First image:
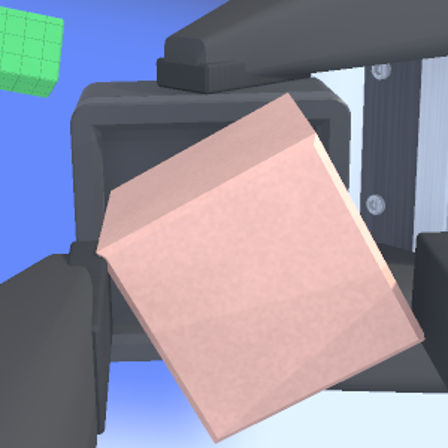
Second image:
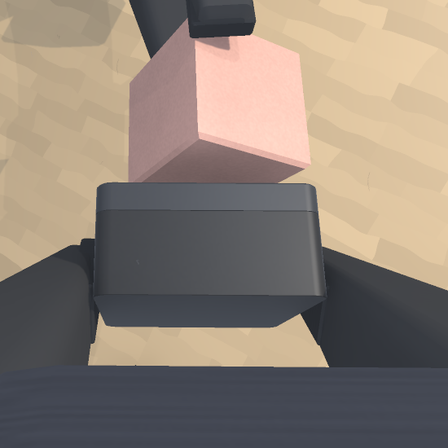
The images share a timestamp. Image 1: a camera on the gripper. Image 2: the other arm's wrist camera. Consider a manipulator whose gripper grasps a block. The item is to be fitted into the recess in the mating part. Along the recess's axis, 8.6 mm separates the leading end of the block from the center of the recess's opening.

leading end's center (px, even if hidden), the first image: (245,224)
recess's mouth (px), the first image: (211,235)
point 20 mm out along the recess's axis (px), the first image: (219,274)
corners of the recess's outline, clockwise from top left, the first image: (99,132), (321,126), (317,332), (108,337)
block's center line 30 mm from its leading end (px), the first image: (261,290)
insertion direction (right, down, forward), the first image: [0.01, -0.28, 0.96]
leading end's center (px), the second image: (215,179)
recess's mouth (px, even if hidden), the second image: (196,218)
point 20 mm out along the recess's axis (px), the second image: (194,146)
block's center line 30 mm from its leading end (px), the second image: (210,75)
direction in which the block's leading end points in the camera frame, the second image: [-0.01, 0.95, -0.32]
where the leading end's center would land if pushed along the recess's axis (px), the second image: (216,211)
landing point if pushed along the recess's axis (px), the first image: (241,210)

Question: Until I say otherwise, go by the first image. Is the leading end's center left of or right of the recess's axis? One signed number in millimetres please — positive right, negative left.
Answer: +6.0

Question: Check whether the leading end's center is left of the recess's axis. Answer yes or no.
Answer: no

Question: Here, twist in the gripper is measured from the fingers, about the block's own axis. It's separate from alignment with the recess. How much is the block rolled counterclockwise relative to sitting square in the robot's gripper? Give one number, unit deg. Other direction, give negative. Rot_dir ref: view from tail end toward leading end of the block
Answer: +28

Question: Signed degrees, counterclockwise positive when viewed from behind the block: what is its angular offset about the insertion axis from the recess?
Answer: +28

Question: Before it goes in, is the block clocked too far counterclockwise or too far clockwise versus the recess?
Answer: counterclockwise

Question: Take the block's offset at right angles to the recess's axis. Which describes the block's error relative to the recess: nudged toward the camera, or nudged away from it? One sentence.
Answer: It's nudged toward the camera.

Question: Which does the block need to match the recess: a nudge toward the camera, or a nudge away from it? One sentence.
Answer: It needs a nudge away from the camera.

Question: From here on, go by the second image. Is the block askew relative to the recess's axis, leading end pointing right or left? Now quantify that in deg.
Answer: 0°
